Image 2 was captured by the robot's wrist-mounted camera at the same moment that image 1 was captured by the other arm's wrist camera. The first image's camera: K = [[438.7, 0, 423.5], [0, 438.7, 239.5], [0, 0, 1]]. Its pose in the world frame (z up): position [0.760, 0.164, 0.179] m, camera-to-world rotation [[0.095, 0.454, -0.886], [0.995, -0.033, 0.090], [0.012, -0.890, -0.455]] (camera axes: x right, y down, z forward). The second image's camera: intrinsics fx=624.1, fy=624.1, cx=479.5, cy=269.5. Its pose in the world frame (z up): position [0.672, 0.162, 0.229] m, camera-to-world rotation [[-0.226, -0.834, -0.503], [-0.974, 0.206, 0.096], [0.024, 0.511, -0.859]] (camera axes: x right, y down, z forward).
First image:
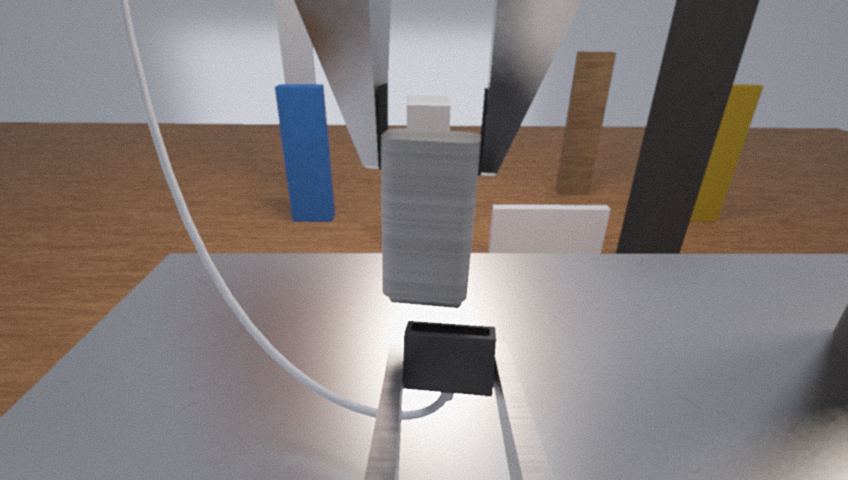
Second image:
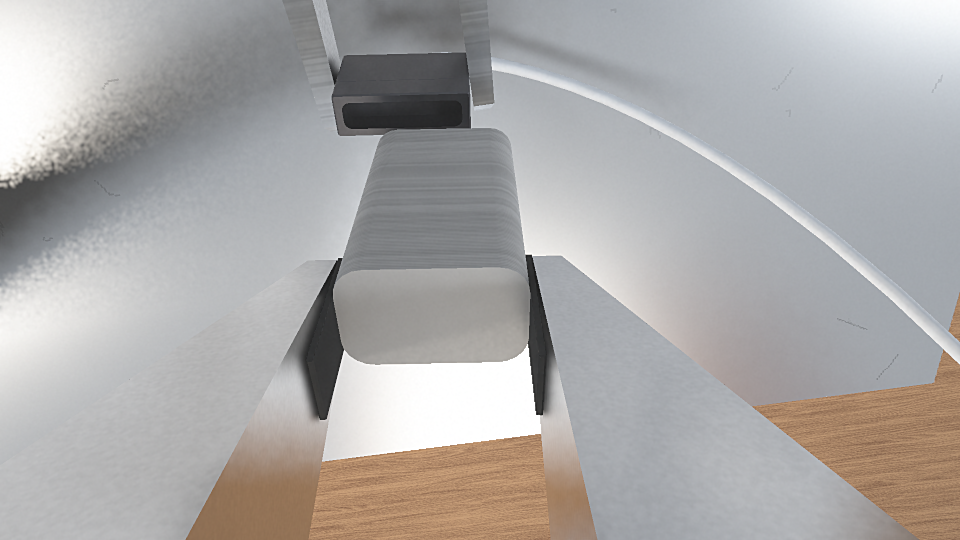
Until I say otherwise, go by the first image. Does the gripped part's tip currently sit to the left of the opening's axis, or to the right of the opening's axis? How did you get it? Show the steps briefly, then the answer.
Tip at (425, 302), opening at (450, 329)
Gap along the axis ≈ 6.5 mm
Pushed straight in, it lands at (424, 317)
Its miss has a component of 25.7 px to the left
Scale that way ≈ 2.58 px/mm
Offset = 25.7 / 2.58 = 10.0 mm
Final answer: Left

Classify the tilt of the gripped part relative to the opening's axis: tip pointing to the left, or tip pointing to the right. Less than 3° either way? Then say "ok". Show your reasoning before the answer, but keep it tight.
Tip at (425, 302)
50 mm back along its center line: (430, 178)
If it were straight, that would be at (428, 174)
The difference has a component of 2.3 px to the right
At about 2.81 px/mm, that's 2.3 / 2.81 = 0.8 mm
Its tail end leans asin(0.8 / 50) = 1° that way, so its tip points to the left
Final answer: ok

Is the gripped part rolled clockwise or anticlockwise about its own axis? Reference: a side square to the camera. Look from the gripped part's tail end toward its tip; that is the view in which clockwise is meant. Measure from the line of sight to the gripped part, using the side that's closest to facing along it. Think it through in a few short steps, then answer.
Across its tip, its midline runs from (391, 299) to (460, 305)
Square to the camera, that would run from (390, 300) to (460, 303)
So it's rolled about 5° clockwise
Final answer: Clockwise

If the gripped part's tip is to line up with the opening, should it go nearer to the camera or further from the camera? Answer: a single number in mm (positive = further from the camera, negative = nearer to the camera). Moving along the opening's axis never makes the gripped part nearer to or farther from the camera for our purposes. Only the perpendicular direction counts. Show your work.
The first image: tip at (425, 302), opening at (450, 329)
The second image: tip at (446, 157), opening at (402, 114)
Let g be the gap along the axis, d the offset away from the first image's camera, and s the offset to the right in the first image
s ≈ -10.0 mm
In the first image it looks 9.9 mm out along the axis: 0.89 g + 0.46 d + 0.02 s = 9.9
In the second image it looks 8.8 mm out along the axis: 0.48 g + 0.85 d + 0.23 s = 8.8
Solving: g = 6.5 mm, d = 9.4 mm
Final answer: -9.4

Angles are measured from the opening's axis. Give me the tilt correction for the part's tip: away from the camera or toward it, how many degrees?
Toward the camera, 8°

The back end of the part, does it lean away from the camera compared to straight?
No

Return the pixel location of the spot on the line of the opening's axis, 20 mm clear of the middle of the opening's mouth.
(452, 279)

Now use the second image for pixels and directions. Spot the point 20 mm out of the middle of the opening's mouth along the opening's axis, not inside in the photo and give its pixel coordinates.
(398, 157)

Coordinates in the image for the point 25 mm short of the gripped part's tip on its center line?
(442, 204)

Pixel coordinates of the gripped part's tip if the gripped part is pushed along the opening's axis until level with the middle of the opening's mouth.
(446, 143)
